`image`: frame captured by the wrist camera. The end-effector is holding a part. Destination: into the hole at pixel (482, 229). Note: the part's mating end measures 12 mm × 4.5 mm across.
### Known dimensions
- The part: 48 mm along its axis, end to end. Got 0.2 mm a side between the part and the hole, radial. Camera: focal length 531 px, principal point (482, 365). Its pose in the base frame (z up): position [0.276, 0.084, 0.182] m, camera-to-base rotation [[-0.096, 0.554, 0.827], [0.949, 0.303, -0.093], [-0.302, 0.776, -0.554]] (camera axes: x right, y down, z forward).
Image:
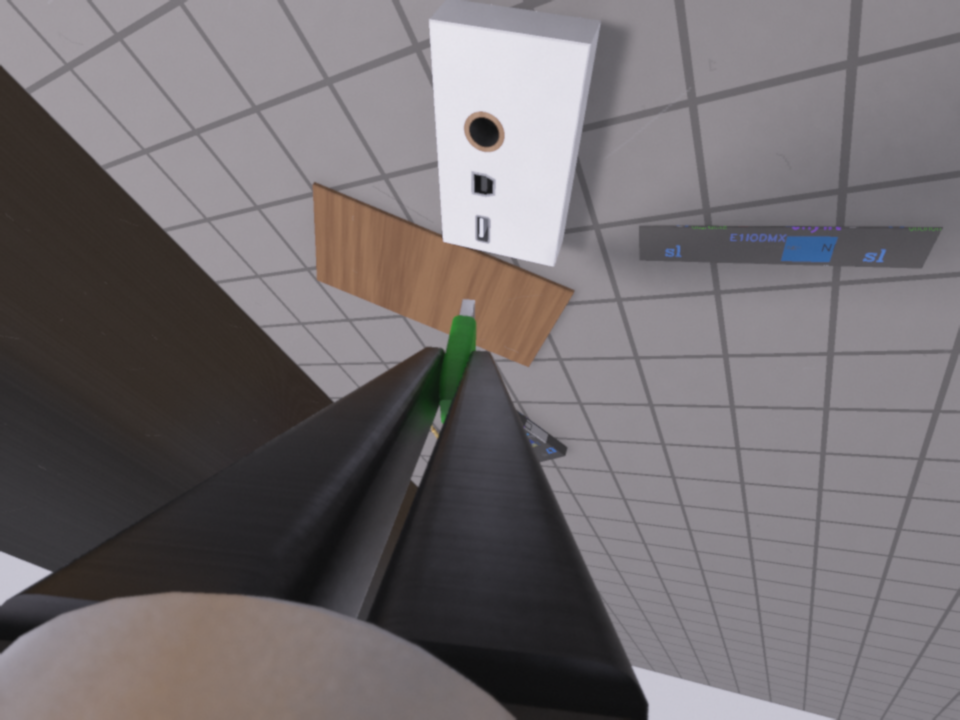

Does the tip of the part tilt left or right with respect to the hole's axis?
left
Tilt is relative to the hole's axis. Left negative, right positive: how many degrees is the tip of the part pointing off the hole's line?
-8°
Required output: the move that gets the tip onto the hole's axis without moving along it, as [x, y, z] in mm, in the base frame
[0.0, -8.7, 0.0]
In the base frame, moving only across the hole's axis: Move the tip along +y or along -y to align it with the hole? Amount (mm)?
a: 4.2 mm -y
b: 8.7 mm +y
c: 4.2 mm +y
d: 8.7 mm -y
d
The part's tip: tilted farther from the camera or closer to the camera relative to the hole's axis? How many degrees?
farther, 12 degrees
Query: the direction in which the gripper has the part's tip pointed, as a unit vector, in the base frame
[0.17, -0.18, -0.97]
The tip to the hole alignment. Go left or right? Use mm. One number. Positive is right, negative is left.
-8.5
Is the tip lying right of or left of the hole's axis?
right
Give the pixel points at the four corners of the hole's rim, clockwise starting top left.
(477, 216), (488, 218), (488, 242), (477, 239)
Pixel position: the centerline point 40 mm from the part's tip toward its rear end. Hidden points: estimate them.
(453, 393)
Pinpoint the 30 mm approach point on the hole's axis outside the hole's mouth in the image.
(459, 279)
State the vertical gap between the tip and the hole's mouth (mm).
43.9 mm
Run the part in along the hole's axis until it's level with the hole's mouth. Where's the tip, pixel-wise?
(502, 235)
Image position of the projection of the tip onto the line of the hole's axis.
(446, 305)
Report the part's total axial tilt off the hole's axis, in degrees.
14 degrees
